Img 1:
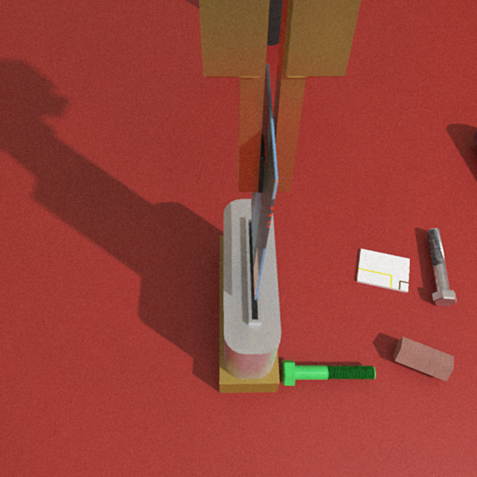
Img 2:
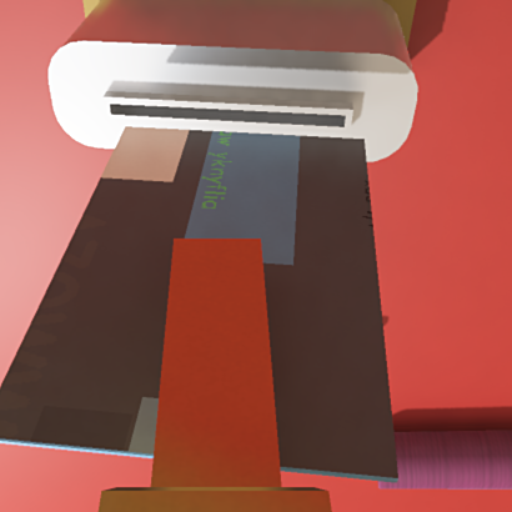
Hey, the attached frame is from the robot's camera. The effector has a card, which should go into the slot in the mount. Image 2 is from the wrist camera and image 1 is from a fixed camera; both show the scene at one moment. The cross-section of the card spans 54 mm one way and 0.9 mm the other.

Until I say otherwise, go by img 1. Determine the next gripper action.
Move the card 4.9 mm nearer to the camera. Then slide it straight in.
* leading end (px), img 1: x=253, y=248
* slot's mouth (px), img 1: x=253, y=266
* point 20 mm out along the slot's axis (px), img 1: x=255, y=245
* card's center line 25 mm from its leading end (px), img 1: x=257, y=220
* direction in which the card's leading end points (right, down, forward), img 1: [-0.04, 0.53, 0.85]
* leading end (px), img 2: x=242, y=133
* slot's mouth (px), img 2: x=225, y=115
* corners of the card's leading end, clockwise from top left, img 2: x=131, y=125, x=358, y=138, x=357, y=141, x=131, y=129
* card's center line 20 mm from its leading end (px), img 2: x=233, y=181
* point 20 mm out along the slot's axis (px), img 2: x=215, y=156
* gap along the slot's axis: 8.9 mm
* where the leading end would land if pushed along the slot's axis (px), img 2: x=246, y=116
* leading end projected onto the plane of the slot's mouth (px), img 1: x=252, y=257
